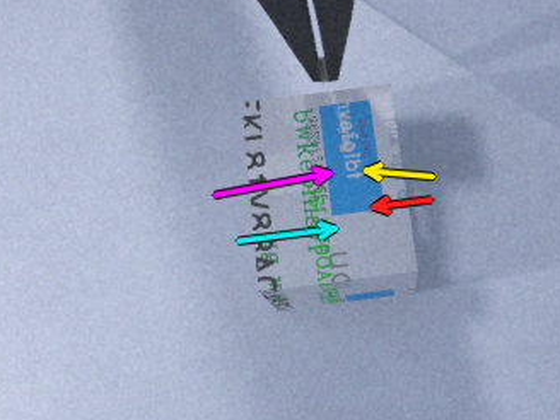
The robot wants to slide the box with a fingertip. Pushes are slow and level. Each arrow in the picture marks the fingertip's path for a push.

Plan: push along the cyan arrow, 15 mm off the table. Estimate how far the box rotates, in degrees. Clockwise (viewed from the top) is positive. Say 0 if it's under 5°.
-19
